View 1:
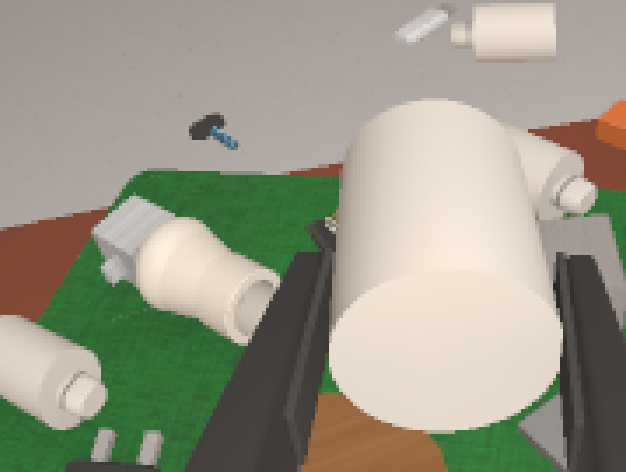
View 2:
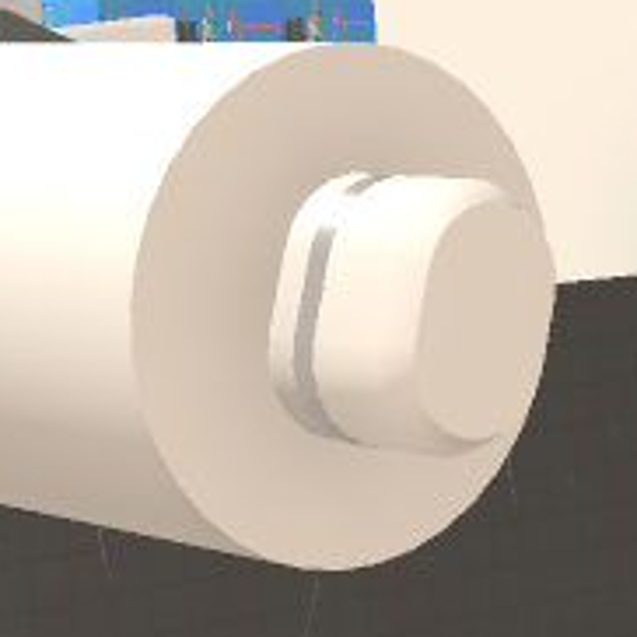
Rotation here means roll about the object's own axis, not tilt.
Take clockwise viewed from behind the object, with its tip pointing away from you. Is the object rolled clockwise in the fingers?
no
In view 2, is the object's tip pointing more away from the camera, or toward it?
toward
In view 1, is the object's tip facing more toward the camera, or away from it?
away
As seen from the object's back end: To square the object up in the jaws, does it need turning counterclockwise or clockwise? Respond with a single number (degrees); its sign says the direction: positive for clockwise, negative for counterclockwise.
20
